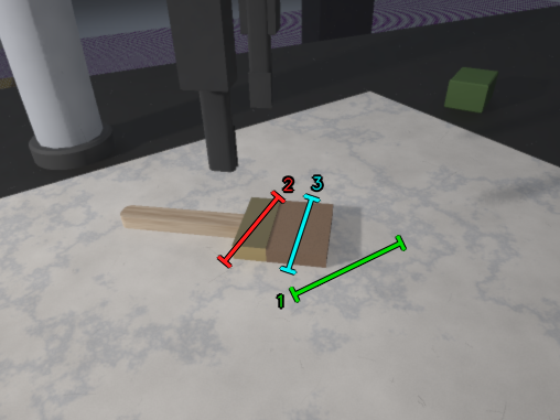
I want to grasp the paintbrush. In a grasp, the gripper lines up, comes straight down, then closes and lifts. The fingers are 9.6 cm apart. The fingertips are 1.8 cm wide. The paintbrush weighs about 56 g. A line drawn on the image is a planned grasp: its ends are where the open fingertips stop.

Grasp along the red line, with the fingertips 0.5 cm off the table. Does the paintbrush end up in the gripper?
Yes.
